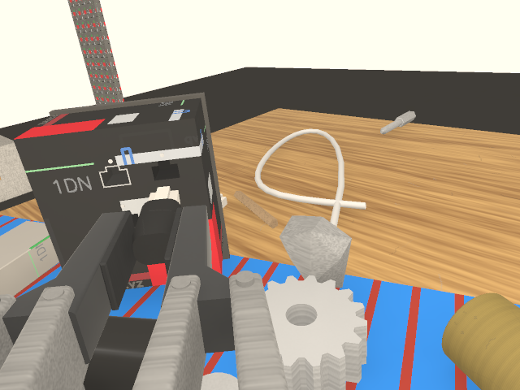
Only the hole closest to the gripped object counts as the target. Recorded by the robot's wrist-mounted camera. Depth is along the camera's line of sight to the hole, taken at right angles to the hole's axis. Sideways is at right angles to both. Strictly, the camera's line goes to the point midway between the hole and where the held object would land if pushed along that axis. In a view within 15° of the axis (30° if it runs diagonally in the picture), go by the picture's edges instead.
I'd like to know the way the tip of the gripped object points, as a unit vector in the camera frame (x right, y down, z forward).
[-0.12, -0.38, 0.92]
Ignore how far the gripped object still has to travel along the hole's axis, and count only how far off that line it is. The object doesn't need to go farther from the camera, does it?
No, it doesn't.
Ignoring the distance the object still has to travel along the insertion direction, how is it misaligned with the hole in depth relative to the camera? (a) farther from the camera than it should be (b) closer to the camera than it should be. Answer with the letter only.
a
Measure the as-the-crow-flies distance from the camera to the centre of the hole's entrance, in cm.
19.1 cm
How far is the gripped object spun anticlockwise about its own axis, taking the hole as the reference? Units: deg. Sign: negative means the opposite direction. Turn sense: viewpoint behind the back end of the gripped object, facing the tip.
-3
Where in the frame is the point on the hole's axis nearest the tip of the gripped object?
(158, 191)
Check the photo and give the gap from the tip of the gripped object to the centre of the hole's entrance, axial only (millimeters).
21.5 mm
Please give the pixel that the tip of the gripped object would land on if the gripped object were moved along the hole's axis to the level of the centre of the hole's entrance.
(172, 178)
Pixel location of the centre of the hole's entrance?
(165, 172)
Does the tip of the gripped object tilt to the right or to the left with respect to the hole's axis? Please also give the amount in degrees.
Left, 2°
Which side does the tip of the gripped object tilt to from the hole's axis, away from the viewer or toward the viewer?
Away
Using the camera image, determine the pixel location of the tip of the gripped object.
(165, 198)
